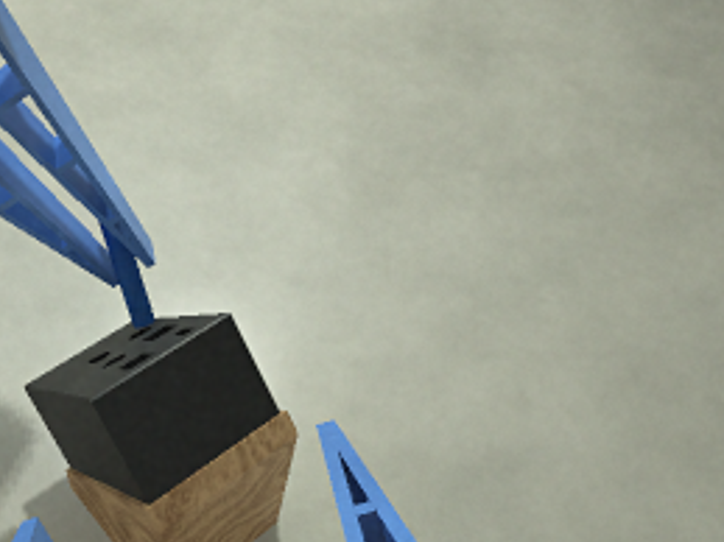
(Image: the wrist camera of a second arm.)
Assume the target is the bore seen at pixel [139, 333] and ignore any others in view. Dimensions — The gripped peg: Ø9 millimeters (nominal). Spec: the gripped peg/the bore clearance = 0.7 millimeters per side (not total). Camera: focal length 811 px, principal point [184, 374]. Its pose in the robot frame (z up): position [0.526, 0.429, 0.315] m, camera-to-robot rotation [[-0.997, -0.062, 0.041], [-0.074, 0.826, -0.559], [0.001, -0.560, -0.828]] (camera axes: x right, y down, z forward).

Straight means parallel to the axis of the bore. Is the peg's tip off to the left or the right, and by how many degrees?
The left, 9°
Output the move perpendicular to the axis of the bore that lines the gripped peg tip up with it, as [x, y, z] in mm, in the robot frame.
[1.2, 7.6, 5.1]
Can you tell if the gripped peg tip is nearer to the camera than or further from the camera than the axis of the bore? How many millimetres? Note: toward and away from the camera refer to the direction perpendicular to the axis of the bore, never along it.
Can't tell exactly from this view: probably between 4.0 mm further and 29.0 mm further. A closer look or another angle would help.
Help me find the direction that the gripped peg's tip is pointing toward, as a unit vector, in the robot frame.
[-0.32, 0.52, -0.79]
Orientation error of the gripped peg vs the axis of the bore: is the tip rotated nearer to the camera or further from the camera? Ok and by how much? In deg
Unclear from this view: somewhere between 3° further and 32° further. A closer look or another angle would help.
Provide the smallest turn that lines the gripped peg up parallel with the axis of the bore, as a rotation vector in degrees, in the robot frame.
[4, 10, 5]
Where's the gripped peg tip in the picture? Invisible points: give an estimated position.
[144, 323]
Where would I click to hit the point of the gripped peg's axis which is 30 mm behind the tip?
[120, 250]
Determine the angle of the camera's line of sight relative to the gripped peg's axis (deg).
74°
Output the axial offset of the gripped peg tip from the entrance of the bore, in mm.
1.0 mm
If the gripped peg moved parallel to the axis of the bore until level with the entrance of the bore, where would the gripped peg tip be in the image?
[145, 325]
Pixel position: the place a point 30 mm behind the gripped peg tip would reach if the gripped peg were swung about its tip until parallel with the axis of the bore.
[108, 254]
